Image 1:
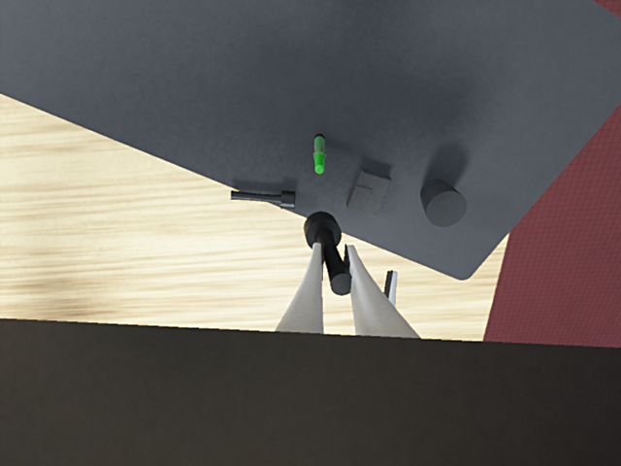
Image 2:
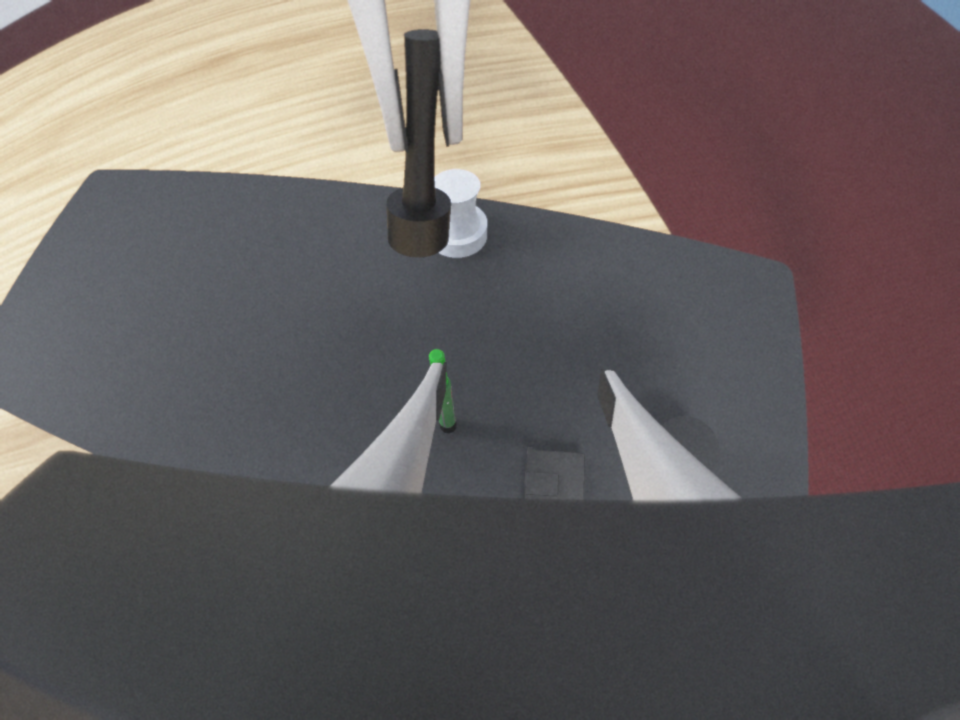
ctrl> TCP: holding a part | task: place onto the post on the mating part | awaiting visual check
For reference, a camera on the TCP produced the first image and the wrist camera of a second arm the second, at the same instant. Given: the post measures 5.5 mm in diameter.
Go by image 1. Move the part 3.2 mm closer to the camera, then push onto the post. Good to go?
Not yet. Swing the part's rear end 7° left and 9° farther from the camera, pivoting on its leading end. Then make that move, and push it straight on.
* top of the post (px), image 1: (319, 169)
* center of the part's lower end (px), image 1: (320, 227)
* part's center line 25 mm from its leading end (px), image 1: (329, 249)
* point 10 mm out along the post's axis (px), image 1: (320, 175)
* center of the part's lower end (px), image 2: (418, 238)
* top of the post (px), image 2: (436, 354)
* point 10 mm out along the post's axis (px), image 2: (434, 340)
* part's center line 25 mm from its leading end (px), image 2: (420, 151)
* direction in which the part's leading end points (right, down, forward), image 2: [-0.09, 0.62, 0.78]
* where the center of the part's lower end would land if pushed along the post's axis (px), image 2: (437, 362)
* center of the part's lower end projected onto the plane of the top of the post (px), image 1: (319, 174)
